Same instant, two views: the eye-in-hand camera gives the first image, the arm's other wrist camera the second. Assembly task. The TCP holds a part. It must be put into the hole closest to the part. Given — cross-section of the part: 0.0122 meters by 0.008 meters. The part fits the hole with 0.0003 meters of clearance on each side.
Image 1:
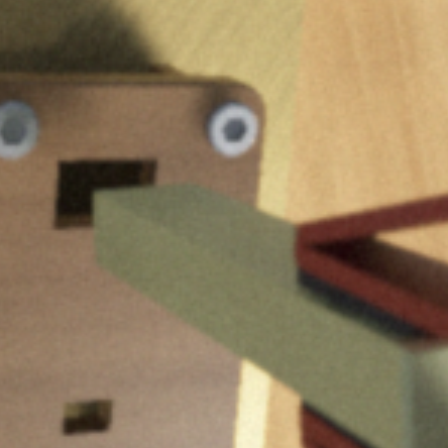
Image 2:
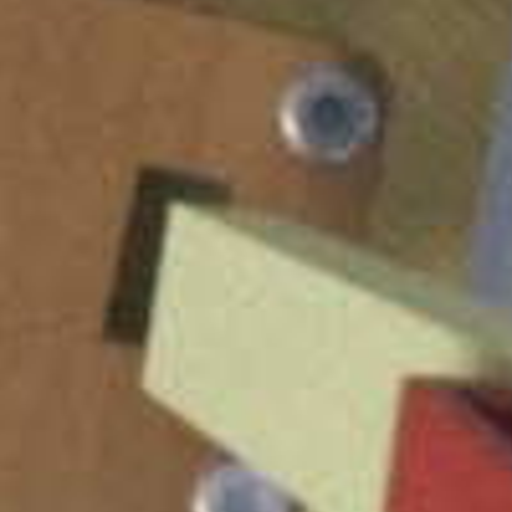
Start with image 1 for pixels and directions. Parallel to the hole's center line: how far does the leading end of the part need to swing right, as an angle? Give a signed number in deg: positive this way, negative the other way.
1

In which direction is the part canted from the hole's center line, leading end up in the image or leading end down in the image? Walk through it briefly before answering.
Leading end at [143, 221]
50 mm back along its center line: [372, 338]
If it were straight, that would be at [363, 417]
The difference has a component of 75.7 px up in the image
At about 12.02 px/mm, that's 75.7 / 12.02 = 6.3 mm
Its rear end leans asin(6.3 / 50) = 7° that way, so its leading end points down in the image
=> down

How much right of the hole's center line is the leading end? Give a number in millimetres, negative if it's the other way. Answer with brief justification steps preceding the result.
Leading end at [143, 221], hole at [105, 193]
Gap along the axis ≈ 11.1 mm
Pushed straight in, it lands at [111, 193]
Its miss has a component of 5.7 px right
Scale that way ≈ 7.79 px/mm
Offset = 5.7 / 7.79 = 0.7 mm
=> 0.7
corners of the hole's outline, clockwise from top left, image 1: [58, 159], [157, 158], [151, 226], [52, 229]
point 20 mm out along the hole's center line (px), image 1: [165, 247]
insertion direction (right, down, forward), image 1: [-0.36, -0.12, 0.92]
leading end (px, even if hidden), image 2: [210, 298]
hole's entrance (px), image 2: [176, 262]
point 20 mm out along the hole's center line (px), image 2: [245, 311]
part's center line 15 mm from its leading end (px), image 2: [296, 346]
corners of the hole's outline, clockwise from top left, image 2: [139, 163], [252, 186], [213, 362], [98, 340]
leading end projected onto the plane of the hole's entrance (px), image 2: [174, 273]
